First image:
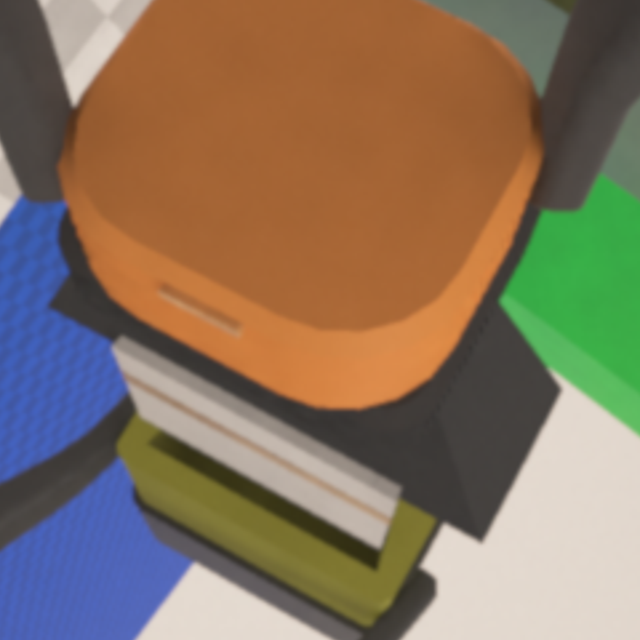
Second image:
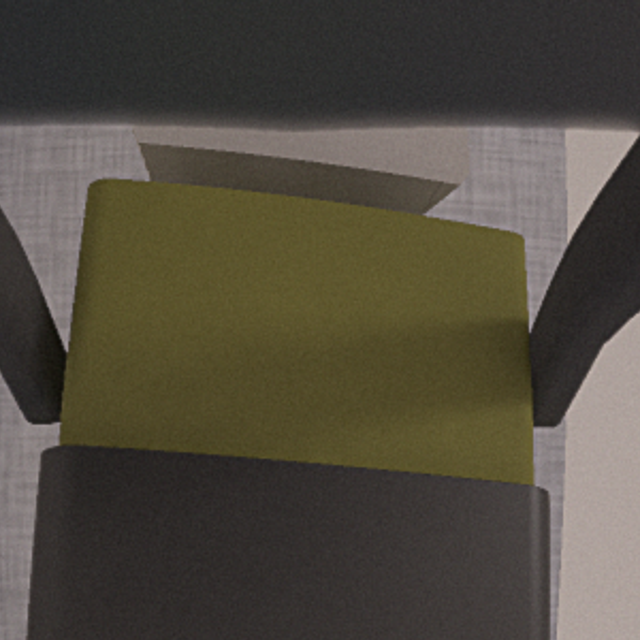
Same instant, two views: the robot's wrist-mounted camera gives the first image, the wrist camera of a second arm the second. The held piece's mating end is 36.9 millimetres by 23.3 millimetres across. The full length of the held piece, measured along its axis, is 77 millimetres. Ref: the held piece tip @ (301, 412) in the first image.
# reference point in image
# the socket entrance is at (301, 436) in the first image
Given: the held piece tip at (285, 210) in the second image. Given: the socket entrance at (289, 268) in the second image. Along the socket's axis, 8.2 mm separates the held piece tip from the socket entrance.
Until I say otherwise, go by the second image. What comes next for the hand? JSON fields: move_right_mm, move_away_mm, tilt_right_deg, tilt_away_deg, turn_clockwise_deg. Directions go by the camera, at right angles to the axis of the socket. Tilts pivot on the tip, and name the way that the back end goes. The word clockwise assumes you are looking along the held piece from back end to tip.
{"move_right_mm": 0.7, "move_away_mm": -0.8, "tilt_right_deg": 0, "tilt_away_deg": 0, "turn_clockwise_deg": 0}
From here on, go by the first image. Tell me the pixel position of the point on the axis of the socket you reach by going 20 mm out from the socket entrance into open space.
(302, 393)
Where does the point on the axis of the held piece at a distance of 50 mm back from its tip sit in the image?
(302, 263)
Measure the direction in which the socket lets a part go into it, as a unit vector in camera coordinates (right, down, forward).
[0.02, 0.26, 0.96]
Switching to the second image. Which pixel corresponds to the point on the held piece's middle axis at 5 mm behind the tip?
(286, 174)
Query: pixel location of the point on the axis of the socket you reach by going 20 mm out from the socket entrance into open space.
(294, 125)
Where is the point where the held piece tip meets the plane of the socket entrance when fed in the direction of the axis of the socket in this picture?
(282, 271)
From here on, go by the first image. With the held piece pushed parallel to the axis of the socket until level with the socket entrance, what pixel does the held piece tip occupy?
(301, 429)
